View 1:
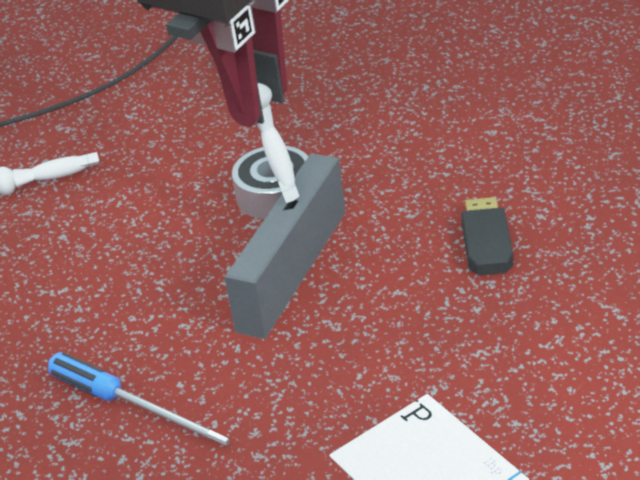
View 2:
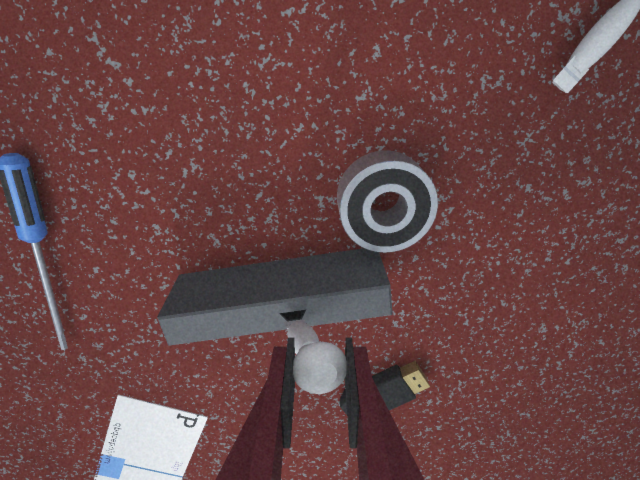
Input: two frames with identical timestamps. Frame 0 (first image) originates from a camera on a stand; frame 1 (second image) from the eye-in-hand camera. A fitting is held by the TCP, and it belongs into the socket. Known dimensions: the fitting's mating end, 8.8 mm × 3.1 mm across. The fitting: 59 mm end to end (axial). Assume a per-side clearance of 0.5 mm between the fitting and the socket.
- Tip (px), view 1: x=293, y=198
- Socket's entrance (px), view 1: x=291, y=204
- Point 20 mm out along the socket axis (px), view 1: x=286, y=171
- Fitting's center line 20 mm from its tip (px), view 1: x=279, y=160
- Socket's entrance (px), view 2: x=293, y=315
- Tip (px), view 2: x=294, y=324
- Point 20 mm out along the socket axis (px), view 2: x=292, y=347
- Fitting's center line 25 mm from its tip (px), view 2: x=304, y=341
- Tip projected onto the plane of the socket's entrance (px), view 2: x=294, y=319
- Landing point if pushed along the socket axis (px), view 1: x=294, y=204
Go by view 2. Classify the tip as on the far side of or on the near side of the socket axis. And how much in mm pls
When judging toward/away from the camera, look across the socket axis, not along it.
1.6 mm to the far side
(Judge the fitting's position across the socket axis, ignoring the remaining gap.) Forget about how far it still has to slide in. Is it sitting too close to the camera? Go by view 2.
No
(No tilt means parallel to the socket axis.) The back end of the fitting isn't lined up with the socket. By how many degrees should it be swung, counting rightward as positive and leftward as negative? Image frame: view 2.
-9°
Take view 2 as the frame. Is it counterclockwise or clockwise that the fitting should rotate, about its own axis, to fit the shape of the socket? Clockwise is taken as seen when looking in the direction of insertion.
Counterclockwise
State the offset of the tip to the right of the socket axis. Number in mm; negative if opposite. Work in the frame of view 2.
0.3
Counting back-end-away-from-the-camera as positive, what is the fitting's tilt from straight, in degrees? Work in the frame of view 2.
-24 degrees
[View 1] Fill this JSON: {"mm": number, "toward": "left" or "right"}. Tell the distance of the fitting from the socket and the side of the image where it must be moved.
{"mm": 1.5, "toward": "left"}
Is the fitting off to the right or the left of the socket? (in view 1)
It's off to the right.
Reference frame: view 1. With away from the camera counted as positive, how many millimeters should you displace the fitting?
0.8 mm
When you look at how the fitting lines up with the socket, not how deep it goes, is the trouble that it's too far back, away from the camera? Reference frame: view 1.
No
